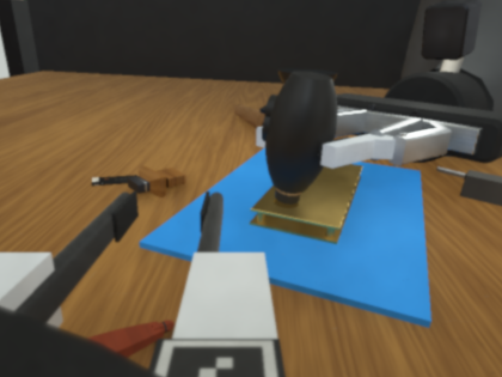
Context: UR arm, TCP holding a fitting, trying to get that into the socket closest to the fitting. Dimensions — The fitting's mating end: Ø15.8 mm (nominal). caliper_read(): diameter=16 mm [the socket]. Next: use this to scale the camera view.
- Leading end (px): (286, 198)
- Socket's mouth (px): (286, 202)
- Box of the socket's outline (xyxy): [273, 197, 299, 208]
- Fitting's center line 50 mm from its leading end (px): (303, 120)
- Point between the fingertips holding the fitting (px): (291, 146)
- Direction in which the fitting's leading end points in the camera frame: [-0.12, 0.86, 0.50]
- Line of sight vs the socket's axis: 66°
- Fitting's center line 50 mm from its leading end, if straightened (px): (295, 117)

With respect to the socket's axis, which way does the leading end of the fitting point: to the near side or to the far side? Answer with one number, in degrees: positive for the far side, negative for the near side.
4

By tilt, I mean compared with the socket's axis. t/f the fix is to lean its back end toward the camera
false
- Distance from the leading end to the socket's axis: 0 mm
